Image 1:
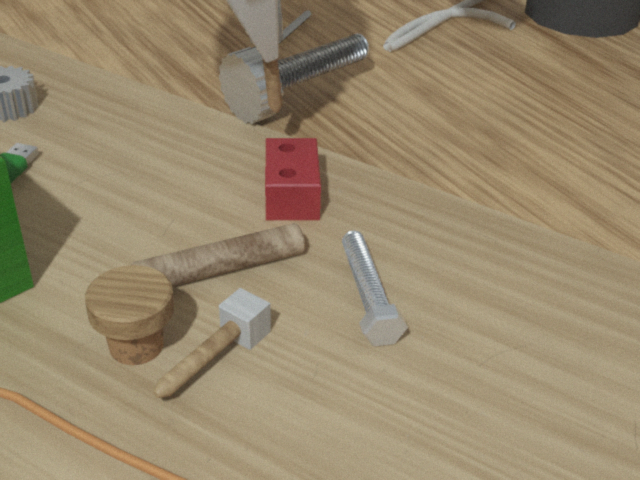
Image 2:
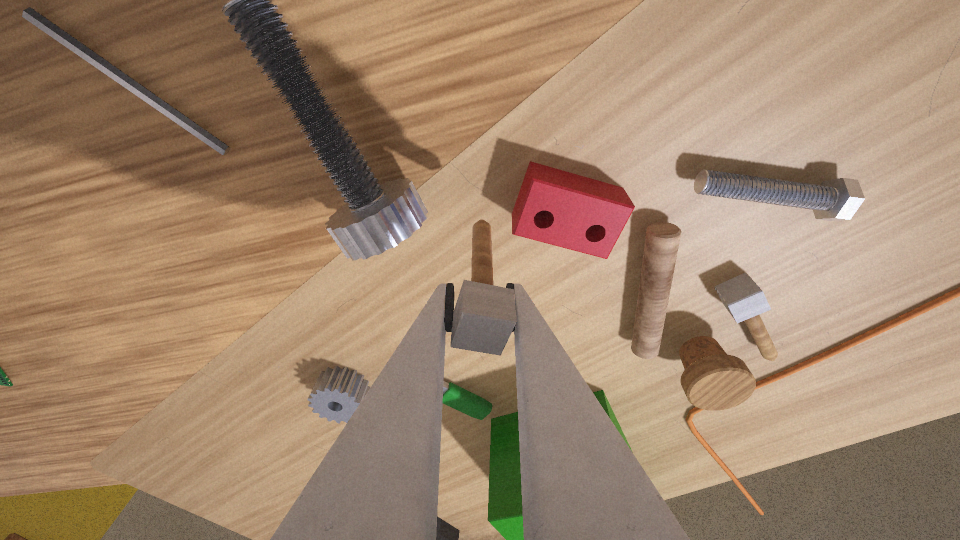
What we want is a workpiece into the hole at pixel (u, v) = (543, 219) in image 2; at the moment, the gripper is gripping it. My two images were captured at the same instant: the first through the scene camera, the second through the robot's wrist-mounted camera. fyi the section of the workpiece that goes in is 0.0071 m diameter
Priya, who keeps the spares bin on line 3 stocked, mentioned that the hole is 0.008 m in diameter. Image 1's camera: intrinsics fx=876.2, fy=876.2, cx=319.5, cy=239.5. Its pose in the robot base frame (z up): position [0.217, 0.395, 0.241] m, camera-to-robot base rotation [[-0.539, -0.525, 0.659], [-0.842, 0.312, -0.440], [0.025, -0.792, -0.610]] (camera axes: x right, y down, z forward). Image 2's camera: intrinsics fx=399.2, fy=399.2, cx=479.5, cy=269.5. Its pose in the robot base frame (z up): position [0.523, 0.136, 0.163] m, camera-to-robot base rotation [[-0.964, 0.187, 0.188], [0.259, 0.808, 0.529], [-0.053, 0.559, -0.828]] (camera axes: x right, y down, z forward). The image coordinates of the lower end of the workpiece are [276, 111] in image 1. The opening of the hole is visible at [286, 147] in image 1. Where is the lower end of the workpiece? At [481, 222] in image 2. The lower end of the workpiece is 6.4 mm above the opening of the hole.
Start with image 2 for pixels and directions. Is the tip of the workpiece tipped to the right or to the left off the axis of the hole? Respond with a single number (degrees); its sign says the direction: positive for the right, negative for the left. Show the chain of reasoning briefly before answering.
Tip at [481, 222]
50 mm back along its center line: [482, 319]
If it were straight, that would be at [473, 304]
The difference has a component of 7.7 px to the right
At about 3.5 px/mm, that's 7.7 / 3.5 = 2.2 mm
Its back end leans asin(2.2 / 50) = 3° that way, so its tip points to the left
So: -3
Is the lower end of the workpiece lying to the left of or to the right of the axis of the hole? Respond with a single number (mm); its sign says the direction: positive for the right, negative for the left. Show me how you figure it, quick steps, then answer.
Tip at [481, 222], hole at [543, 219]
Gap along the axis ≈ 6.4 mm
Pushed straight in, it lands at [482, 214]
Its miss has a component of 61.0 px to the left
Scale that way ≈ 2.53 px/mm
Offset = 61.0 / 2.53 = 24.1 mm
So: -24.1
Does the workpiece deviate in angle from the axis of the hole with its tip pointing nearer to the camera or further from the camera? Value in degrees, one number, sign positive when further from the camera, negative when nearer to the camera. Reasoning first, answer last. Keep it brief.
Tip at [481, 222]
50 mm back along its center line: [482, 319]
If it were straight, that would be at [473, 304]
The difference has a component of 16.1 px further from the camera
At about 2.72 px/mm, that's 16.1 / 2.72 = 5.9 mm
Its back end leans asin(5.9 / 50) = 7° that way, so its tip points nearer to the camera
So: -7
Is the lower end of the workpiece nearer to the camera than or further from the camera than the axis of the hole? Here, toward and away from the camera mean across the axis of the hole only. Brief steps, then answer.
Image 2: tip at [481, 222], hole at [543, 219]
Image 1: tip at [276, 111], hole at [286, 147]
Let g be the gap along the axis, d the offset away from image 2's camera, and s the offset to the right in image 2
s ≈ -24.1 mm
In image 2 it looks -3.5 mm out along the axis: 0.46 g + 0.88 d + 0.14 s = -3.5
In image 1 it looks 17.9 mm out along the axis: 0.85 g - 0.18 d - 0.49 s = 17.9
Solving: g = 6.4 mm, d = -3.5 mm
So: nearer
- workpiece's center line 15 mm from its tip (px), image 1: [273, 85]
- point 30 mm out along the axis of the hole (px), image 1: [287, 91]
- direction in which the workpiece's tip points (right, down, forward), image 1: [0.07, 0.74, 0.67]
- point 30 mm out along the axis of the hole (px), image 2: [550, 260]
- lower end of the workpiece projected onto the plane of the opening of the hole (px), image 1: [276, 122]
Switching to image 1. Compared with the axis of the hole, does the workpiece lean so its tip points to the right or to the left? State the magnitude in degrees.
6 deg right
